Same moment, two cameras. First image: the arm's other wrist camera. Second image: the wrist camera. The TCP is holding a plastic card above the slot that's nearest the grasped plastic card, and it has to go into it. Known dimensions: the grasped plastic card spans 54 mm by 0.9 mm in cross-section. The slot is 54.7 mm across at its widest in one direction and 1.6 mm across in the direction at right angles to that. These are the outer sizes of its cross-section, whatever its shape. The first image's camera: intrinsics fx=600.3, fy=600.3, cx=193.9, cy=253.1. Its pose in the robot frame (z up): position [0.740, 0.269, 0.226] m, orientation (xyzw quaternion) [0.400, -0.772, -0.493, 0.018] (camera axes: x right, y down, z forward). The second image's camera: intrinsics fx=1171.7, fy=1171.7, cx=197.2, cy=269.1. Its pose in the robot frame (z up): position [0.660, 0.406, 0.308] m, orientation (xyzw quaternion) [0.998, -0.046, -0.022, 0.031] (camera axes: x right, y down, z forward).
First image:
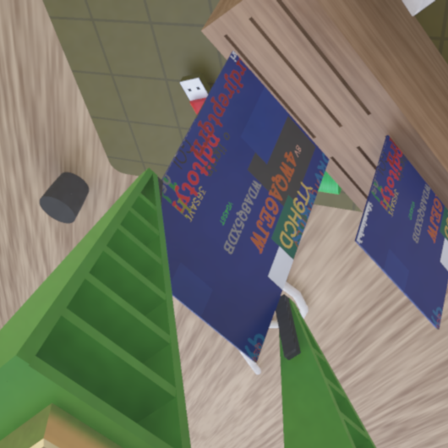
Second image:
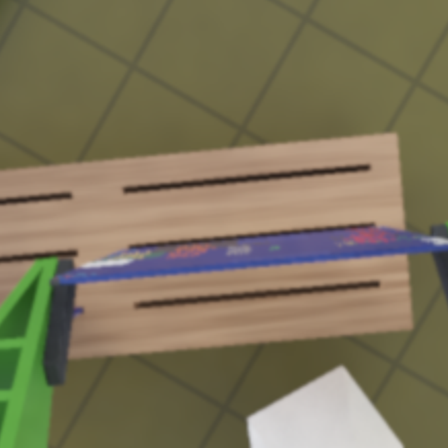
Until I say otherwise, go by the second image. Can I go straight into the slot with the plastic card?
Yes. It's lined up and straight, so guide it straight in.

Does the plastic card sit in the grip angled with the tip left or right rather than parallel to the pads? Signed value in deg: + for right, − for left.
0.3

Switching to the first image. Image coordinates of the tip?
(283, 108)

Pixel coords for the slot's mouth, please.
(298, 75)

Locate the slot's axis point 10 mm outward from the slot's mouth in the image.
(290, 92)

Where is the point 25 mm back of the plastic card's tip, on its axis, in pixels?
(261, 158)

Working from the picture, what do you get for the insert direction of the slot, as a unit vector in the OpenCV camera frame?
[0.37, -0.78, 0.51]

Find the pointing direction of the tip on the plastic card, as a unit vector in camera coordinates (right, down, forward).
[0.37, -0.78, 0.51]

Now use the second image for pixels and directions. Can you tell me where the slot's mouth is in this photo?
(251, 236)

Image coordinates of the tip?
(251, 240)

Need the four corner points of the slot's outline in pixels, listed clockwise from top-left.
(131, 244), (371, 222), (372, 229), (132, 251)

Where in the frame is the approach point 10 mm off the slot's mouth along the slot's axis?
(251, 238)

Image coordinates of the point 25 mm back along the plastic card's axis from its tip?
(251, 245)

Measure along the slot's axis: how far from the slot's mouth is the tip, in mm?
18.5 mm

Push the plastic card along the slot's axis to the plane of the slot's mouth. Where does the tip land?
(251, 237)

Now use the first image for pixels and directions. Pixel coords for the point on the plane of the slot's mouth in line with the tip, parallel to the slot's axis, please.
(298, 75)
